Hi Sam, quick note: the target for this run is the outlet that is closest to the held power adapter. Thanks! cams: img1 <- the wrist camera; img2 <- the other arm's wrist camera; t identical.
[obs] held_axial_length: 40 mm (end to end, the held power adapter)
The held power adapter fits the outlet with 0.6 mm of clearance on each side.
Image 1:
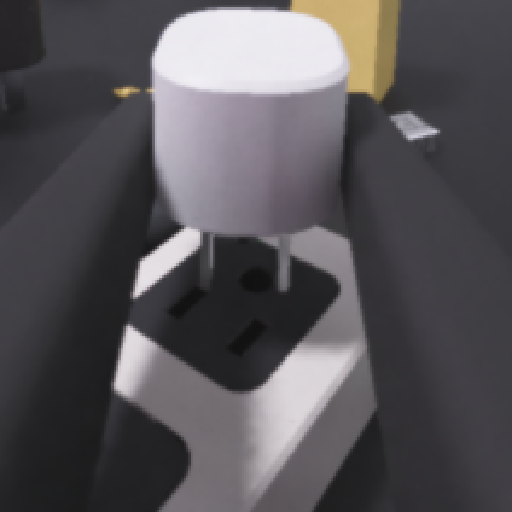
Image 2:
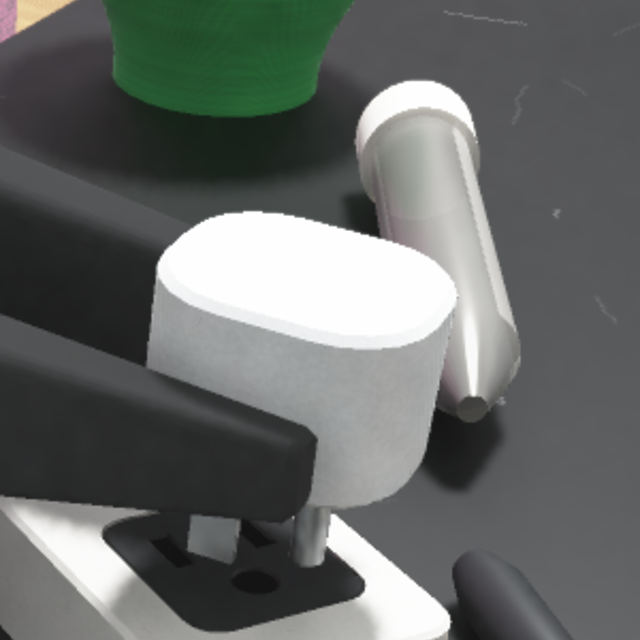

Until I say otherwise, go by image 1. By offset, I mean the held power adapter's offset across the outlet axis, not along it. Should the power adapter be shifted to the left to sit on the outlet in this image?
Yes
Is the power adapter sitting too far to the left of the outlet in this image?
No
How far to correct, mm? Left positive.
1.6 mm
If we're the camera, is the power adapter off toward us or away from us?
away from us
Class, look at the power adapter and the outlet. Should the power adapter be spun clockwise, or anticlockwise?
clockwise
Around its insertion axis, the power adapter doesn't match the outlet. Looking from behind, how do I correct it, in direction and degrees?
Clockwise by 36°
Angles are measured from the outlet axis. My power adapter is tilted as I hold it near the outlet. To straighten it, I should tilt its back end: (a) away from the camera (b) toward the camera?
b
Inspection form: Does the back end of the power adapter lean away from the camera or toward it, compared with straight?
The back end leans 2° away from the camera.
